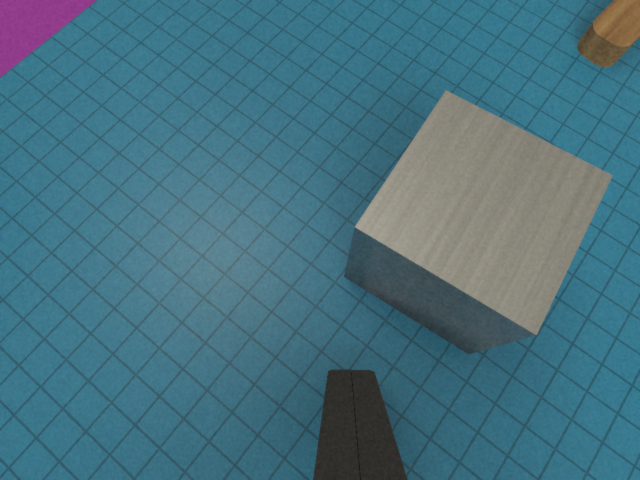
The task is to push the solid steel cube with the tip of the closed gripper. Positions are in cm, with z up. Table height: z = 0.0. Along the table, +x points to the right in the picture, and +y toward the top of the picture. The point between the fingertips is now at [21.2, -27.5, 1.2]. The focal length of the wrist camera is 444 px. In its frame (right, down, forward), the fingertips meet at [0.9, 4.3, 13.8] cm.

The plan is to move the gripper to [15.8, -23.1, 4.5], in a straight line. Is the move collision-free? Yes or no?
Yes

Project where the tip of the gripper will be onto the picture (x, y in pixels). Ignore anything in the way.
[155, 204]

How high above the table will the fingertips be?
4.5 cm

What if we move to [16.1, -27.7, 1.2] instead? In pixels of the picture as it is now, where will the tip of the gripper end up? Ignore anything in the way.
[184, 385]

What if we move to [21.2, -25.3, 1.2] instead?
[348, 306]

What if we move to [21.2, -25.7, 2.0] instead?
[351, 316]
